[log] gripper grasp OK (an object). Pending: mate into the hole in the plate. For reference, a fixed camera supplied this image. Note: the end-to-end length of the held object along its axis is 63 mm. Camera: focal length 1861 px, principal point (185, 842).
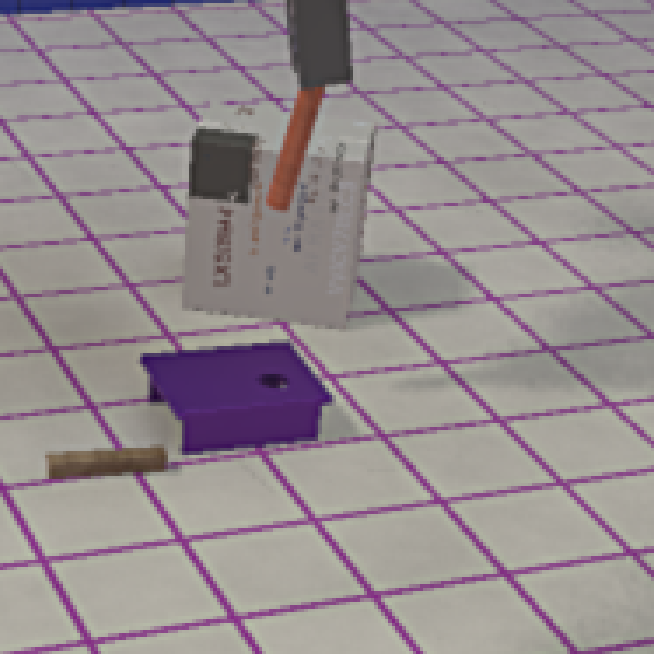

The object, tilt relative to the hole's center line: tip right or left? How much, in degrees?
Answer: Left, 11.5°
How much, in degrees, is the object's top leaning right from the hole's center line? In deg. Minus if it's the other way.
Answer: 11.5
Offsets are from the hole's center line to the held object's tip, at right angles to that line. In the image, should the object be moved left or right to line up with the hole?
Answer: Right
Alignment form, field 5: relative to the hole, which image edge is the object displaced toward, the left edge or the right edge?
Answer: Left edge
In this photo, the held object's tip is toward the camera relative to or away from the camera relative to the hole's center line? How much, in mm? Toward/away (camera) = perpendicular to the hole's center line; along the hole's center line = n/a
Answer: Hard to tell from this view: somewhere between 2.0 mm away and 14.0 mm away. I'd look again from closer, or from another side.
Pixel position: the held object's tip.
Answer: (277, 205)
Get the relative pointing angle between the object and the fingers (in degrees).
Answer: 22.4°
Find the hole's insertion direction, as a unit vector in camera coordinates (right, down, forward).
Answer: [-0.05, 0.76, 0.65]
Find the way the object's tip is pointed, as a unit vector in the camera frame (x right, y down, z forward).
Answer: [-0.25, 0.74, 0.63]
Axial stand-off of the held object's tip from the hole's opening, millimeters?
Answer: 59.2 mm
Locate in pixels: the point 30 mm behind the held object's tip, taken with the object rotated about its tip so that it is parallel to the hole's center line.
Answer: (285, 117)
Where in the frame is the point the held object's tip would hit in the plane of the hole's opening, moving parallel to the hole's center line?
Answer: (263, 365)
